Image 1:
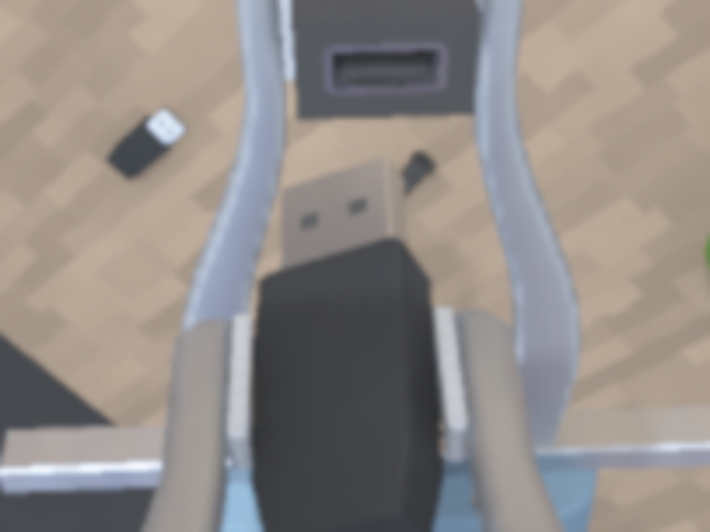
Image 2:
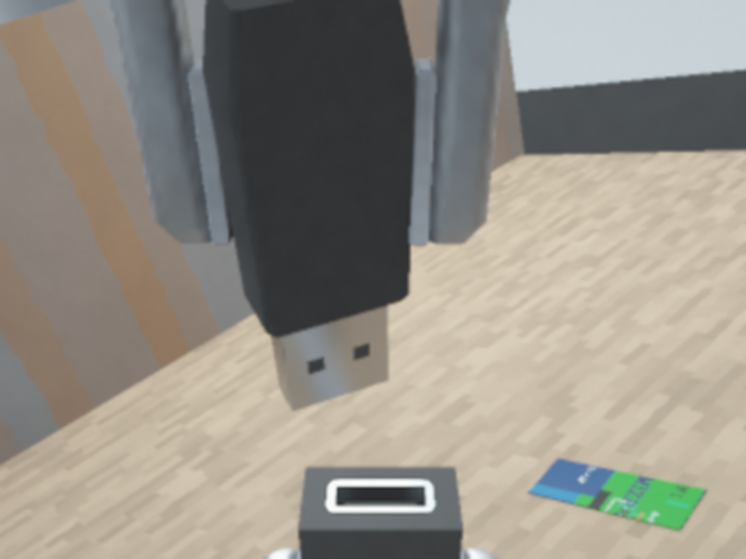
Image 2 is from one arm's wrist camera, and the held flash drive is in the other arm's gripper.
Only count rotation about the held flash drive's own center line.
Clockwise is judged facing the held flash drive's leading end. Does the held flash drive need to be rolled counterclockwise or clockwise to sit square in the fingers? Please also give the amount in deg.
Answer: counterclockwise, 24.5°
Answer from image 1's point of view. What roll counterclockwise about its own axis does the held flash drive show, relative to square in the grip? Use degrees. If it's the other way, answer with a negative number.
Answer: 24.5
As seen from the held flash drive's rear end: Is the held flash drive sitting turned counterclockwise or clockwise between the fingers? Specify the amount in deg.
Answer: counterclockwise, 24.5°
